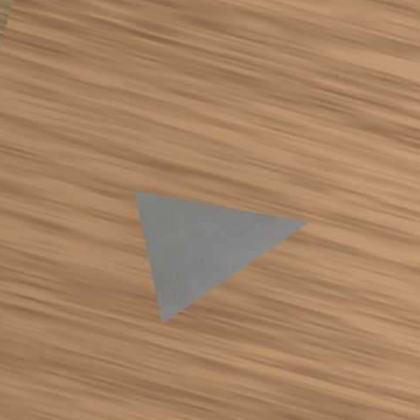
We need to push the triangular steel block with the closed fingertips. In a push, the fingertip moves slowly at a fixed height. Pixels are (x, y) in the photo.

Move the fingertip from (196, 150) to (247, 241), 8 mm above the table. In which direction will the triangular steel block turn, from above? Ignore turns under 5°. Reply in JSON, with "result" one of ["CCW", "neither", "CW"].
{"result": "CW"}
